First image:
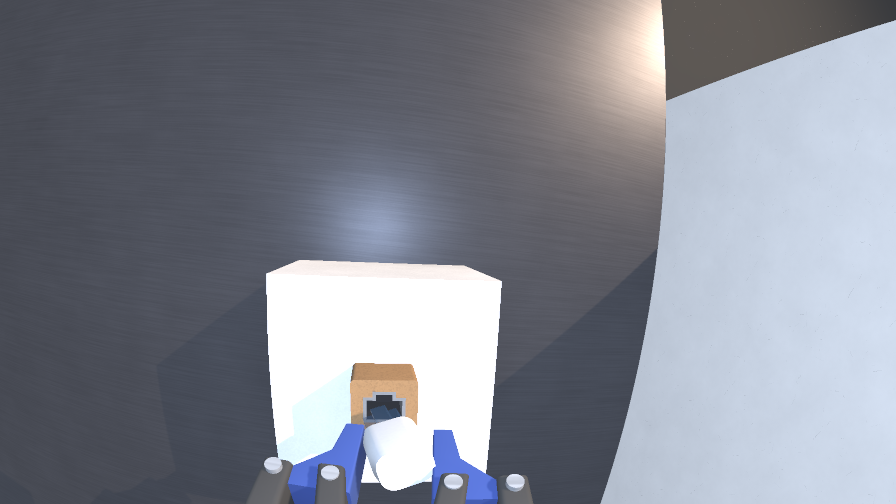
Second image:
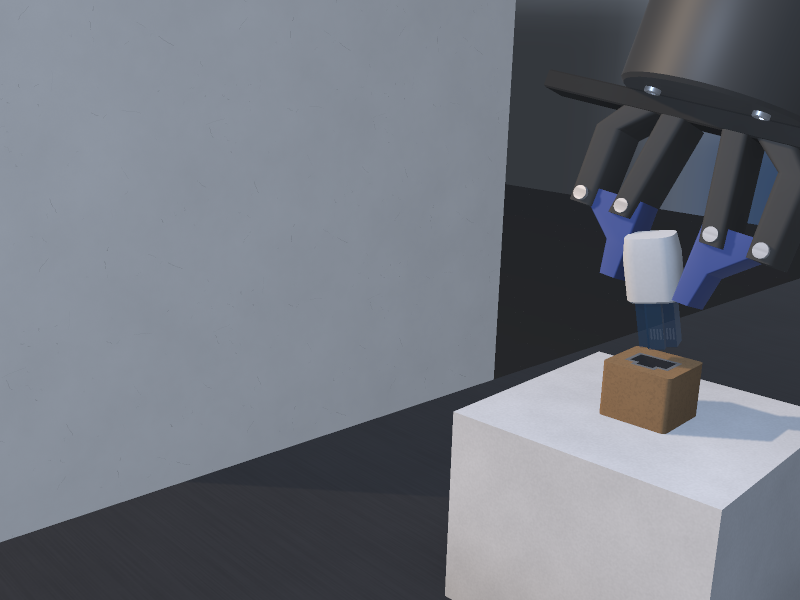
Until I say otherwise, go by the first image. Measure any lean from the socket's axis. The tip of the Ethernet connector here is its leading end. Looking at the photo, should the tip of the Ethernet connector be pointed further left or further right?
It should be pointed further right.
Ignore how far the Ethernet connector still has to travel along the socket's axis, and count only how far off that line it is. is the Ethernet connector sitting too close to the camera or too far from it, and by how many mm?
too far from the camera, 1 mm
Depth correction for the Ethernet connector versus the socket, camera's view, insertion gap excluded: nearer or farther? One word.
nearer
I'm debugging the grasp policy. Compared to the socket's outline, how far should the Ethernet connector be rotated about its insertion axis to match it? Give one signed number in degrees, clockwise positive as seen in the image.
15°
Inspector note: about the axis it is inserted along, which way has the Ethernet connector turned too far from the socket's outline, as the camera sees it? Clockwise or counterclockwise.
counterclockwise
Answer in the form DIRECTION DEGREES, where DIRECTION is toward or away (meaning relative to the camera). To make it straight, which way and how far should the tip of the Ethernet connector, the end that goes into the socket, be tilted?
toward 6
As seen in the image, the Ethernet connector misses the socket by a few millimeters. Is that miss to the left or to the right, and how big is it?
To the left, 1 mm
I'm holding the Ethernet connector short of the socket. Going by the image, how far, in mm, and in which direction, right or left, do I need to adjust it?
1 mm, right
